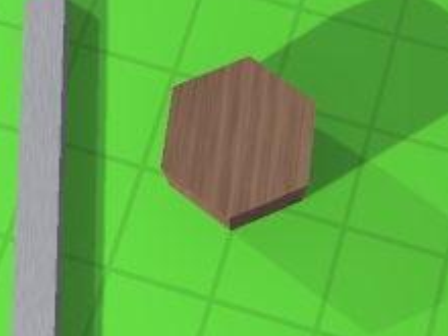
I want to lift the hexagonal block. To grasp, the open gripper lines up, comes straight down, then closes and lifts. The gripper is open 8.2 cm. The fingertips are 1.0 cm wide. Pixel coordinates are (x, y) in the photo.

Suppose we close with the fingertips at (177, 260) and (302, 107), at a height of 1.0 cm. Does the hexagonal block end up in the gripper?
Yes.
